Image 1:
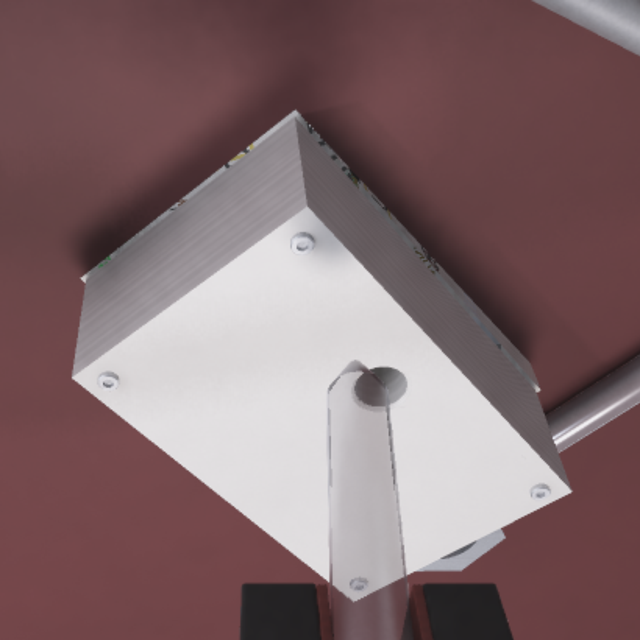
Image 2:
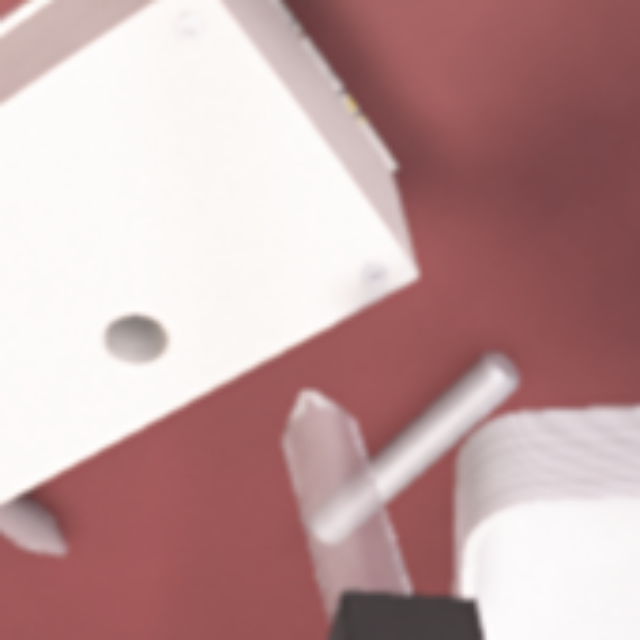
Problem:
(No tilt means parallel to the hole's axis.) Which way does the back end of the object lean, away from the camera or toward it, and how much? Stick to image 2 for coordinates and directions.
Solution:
Toward the camera, 3.9 degrees.
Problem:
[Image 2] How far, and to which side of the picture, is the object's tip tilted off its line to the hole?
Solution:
5.9° to the left
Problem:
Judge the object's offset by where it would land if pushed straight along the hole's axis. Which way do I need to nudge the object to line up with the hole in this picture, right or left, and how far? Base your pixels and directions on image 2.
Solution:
Left, 27.1 mm
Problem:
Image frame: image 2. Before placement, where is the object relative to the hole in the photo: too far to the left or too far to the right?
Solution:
It's too far to the right.
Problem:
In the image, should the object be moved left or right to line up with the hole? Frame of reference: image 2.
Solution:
Left
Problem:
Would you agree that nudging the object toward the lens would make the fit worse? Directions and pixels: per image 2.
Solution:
Yes
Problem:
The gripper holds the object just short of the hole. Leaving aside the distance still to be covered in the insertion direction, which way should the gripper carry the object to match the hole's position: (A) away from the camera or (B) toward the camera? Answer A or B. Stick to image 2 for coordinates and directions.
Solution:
A
